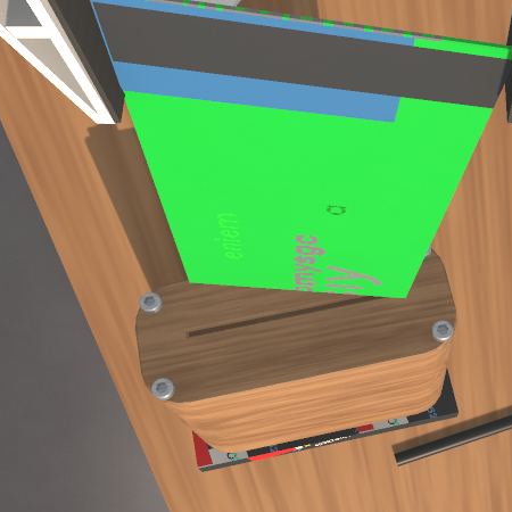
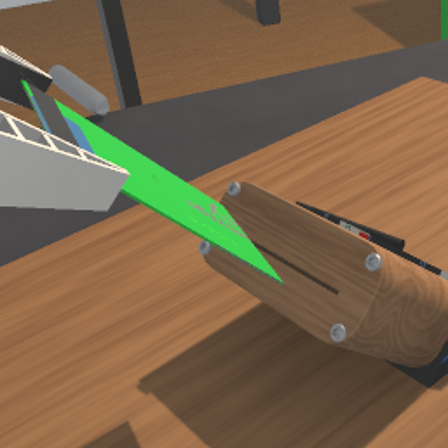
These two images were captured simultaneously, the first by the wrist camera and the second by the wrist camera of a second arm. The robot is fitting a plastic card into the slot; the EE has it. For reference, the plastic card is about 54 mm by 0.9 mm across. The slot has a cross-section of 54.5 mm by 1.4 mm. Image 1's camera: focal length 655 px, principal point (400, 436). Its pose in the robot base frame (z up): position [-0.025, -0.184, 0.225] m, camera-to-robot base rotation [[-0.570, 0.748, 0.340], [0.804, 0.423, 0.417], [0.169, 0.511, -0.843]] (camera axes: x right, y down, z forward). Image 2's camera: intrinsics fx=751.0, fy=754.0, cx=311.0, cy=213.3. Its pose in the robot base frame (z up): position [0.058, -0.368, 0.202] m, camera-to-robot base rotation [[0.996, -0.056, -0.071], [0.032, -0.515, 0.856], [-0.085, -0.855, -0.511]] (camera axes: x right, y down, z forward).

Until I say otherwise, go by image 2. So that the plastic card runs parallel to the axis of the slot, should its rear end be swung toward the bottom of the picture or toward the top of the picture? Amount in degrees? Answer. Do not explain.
7 degrees down
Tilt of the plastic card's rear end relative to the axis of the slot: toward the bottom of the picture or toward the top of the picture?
up
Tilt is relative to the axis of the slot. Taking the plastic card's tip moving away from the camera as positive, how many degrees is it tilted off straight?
-7°
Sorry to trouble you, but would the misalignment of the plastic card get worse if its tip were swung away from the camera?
No
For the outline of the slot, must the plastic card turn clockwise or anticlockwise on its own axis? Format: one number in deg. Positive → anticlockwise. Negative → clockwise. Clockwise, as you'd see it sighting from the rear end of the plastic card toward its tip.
13
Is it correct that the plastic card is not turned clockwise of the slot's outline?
No
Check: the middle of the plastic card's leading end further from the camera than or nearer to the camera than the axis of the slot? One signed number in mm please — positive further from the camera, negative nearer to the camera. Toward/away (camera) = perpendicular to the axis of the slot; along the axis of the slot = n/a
5.4
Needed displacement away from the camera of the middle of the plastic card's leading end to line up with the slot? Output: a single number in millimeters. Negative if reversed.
-5.4
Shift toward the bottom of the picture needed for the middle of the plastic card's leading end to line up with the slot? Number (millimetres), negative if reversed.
1.9
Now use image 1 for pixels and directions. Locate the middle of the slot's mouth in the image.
(286, 313)
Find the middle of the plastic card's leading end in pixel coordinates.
(300, 289)
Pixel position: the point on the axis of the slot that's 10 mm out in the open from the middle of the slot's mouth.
(280, 296)
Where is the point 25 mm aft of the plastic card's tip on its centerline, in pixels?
(302, 243)
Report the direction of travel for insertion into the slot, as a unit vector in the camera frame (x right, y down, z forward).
[-0.01, 0.26, 0.97]
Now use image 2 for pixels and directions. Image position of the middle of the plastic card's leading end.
(250, 242)
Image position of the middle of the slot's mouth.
(284, 261)
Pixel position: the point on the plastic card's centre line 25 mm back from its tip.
(197, 210)
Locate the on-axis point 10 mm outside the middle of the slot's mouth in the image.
(266, 254)
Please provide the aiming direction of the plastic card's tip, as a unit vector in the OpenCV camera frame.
[0.63, 0.44, 0.64]
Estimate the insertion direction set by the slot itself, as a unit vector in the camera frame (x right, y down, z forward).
[0.60, 0.30, 0.74]
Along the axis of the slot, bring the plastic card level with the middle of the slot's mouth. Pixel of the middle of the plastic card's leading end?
(276, 252)
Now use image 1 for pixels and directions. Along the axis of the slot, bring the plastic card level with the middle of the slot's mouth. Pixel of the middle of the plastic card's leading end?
(307, 313)
